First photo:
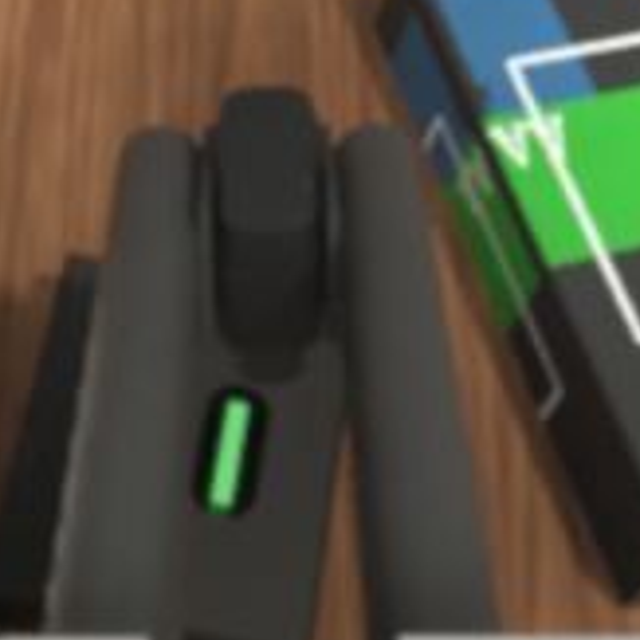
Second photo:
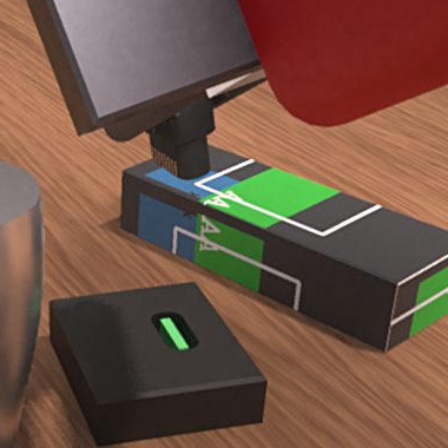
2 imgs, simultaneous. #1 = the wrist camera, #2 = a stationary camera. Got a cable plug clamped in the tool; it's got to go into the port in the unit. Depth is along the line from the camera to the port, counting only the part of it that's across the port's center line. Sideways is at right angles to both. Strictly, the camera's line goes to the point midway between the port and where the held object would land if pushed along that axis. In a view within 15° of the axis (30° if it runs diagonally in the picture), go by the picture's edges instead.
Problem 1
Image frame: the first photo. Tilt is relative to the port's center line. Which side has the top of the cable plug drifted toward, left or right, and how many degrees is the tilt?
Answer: Left, 10°

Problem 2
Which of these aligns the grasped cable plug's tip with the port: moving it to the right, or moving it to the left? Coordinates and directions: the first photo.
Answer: Right

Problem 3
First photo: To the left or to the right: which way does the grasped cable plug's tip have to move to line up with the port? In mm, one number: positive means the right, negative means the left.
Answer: 1.7

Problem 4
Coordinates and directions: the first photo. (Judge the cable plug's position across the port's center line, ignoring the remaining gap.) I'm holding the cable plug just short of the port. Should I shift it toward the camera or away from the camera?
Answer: I should shift it away from the camera.

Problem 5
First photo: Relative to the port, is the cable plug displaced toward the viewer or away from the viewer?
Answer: Toward the viewer

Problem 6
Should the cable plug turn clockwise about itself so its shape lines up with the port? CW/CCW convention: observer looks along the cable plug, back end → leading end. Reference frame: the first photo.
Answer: Yes

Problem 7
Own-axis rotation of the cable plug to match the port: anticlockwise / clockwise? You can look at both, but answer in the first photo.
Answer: Clockwise

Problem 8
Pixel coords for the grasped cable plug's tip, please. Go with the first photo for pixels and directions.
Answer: (269, 310)

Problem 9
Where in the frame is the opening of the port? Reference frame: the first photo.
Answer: (231, 449)

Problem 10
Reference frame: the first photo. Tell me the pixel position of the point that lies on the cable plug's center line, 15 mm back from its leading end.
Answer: (268, 231)

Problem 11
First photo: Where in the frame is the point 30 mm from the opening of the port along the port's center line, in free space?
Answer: (275, 340)

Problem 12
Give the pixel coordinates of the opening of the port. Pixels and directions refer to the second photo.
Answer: (174, 330)

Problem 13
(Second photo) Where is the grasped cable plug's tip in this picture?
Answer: (181, 164)

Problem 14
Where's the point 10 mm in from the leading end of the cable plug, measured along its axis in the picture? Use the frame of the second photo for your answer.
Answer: (175, 121)

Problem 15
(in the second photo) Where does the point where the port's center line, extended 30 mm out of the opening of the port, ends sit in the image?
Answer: (181, 216)

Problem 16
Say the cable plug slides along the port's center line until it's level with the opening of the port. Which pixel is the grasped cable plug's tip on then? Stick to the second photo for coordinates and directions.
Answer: (170, 341)

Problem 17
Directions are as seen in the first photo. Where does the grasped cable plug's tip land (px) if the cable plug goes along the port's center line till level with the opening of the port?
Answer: (204, 479)

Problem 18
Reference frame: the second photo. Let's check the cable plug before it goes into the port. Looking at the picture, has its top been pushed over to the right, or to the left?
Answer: Left

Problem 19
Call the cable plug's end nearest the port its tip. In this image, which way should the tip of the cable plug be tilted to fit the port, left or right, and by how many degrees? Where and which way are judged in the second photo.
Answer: Left, 10 degrees
